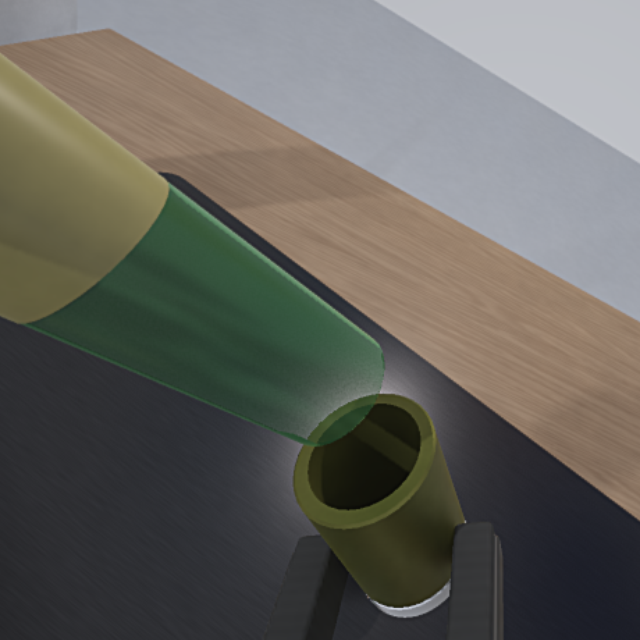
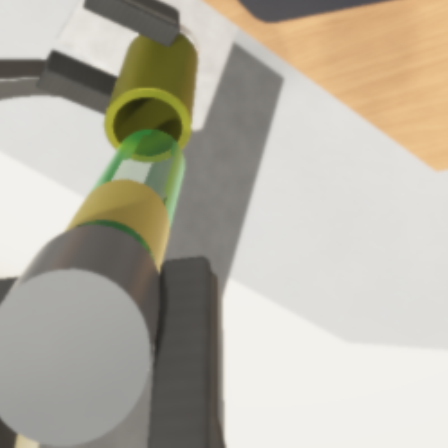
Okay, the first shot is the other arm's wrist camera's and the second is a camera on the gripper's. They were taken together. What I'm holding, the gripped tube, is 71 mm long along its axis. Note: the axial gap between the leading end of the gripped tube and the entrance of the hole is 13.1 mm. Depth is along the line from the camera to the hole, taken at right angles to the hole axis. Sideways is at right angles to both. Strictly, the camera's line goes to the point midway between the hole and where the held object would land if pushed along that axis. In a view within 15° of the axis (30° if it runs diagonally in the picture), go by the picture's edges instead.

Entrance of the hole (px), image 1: [365, 451]
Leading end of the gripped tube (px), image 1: [339, 389]
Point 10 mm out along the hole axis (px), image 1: [346, 414]
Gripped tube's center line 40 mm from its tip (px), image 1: [30, 206]
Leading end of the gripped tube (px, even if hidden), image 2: [149, 164]
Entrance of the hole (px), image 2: [147, 127]
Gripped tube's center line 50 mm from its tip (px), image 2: [103, 269]
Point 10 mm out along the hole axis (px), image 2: [141, 153]
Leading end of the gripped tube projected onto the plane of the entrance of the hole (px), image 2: [156, 129]
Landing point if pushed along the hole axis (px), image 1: [364, 439]
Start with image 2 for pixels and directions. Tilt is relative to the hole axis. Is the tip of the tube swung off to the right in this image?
Yes.
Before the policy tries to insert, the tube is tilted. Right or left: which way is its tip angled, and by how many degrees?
Right, 4 degrees
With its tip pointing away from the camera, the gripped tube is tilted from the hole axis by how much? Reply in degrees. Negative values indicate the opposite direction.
+21
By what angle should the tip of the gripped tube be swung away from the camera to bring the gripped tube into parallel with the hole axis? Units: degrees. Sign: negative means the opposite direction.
-21
